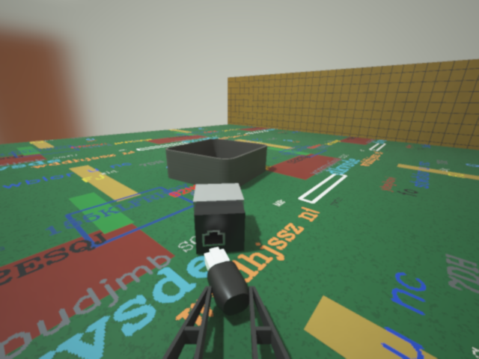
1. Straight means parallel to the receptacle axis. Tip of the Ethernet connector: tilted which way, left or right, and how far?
15° to the left
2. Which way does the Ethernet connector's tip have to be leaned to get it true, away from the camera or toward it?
Toward
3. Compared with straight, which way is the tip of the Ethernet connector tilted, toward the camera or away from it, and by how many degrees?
Away from the camera, 2°
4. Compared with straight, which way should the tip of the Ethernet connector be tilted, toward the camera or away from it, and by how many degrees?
Toward the camera, 2°
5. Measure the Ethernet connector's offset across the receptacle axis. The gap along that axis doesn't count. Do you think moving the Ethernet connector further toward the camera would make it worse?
No
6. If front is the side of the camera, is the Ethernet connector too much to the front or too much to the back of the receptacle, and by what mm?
Too much to the back, 2 mm.
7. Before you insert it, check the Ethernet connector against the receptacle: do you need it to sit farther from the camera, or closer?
Closer
